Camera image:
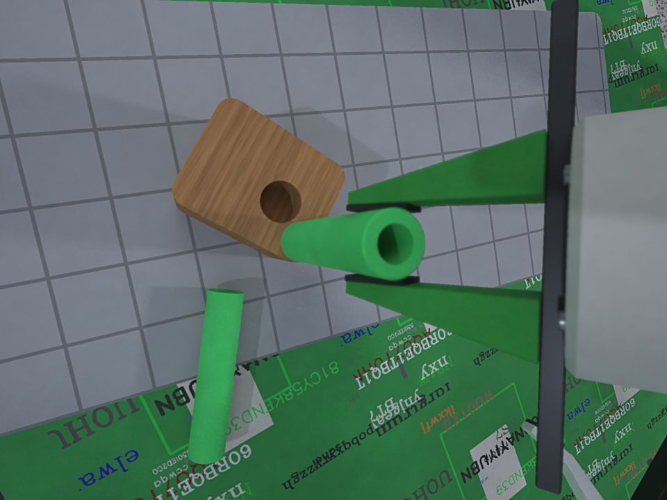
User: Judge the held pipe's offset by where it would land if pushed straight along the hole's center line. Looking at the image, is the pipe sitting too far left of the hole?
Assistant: No
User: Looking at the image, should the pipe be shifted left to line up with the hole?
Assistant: Yes
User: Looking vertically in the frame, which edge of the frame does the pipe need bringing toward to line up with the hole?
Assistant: The top edge
